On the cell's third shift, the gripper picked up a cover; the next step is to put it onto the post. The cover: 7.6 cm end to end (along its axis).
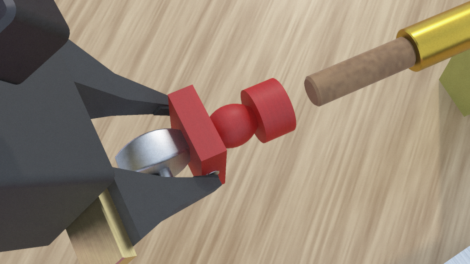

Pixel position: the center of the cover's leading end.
(282, 104)
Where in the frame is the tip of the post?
(310, 92)
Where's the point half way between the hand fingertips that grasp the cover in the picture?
(197, 144)
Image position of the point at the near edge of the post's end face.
(315, 90)
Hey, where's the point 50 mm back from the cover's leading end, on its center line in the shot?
(177, 148)
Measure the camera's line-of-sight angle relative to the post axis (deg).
71 degrees
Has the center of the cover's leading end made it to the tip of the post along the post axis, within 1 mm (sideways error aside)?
No
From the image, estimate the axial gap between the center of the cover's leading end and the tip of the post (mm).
14 mm
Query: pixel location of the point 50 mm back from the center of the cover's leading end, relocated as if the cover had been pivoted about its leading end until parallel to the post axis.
(177, 148)
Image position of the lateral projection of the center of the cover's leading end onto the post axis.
(282, 104)
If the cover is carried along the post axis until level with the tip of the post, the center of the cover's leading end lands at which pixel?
(310, 92)
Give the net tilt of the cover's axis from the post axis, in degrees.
0 degrees
